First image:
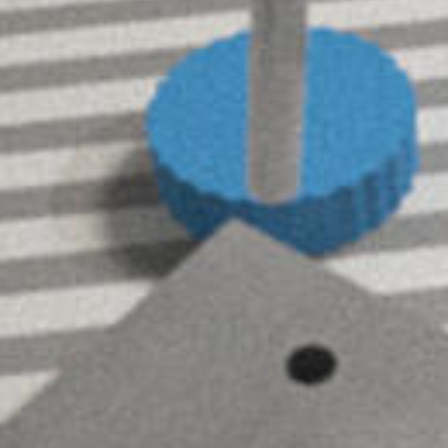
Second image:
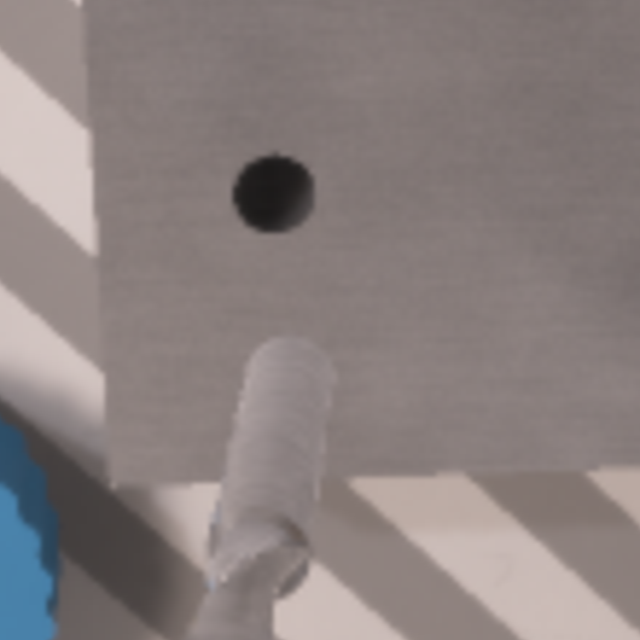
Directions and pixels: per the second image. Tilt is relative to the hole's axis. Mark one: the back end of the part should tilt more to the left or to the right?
right
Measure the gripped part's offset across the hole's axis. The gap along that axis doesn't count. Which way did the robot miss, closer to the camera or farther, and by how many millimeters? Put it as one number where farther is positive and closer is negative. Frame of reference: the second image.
+3.4 mm
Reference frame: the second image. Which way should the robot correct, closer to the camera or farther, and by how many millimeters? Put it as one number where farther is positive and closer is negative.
-3.4 mm
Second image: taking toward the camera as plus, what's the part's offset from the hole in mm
-3.4 mm
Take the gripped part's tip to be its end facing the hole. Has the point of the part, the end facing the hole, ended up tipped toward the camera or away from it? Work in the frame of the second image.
Away from it
